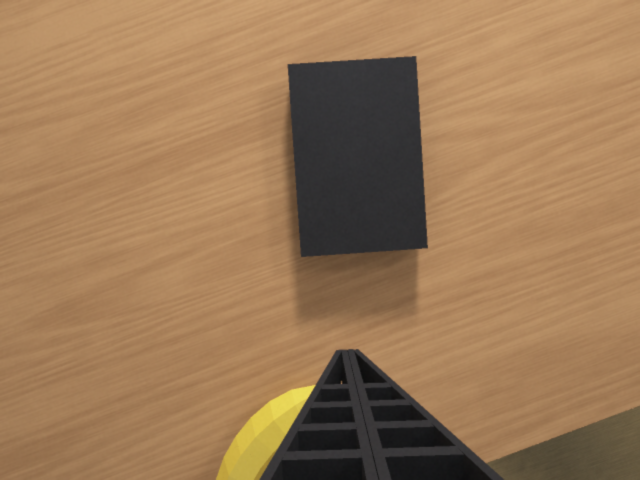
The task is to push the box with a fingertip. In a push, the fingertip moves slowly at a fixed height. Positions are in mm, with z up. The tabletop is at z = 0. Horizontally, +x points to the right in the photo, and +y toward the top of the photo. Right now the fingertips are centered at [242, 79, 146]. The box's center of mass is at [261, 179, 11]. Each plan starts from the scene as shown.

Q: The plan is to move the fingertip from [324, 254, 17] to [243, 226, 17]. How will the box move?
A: It slides, and turns counterclockwise by about 35° (seen from above).

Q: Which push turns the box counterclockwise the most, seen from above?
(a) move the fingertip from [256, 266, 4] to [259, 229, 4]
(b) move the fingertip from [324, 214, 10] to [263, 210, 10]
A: (b)

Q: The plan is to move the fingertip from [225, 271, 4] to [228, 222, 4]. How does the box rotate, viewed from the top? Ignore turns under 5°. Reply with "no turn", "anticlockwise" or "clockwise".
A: anticlockwise

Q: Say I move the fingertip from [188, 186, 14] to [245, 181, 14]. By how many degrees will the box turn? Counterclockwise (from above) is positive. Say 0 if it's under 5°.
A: 0

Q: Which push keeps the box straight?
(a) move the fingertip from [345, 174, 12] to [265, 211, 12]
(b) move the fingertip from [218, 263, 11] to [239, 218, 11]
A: (b)

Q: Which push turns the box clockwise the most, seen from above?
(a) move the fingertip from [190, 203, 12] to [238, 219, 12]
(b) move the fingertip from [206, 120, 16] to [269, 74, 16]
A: (a)

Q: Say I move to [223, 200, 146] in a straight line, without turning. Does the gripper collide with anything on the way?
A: No

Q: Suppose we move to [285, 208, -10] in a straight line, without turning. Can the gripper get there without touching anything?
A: No
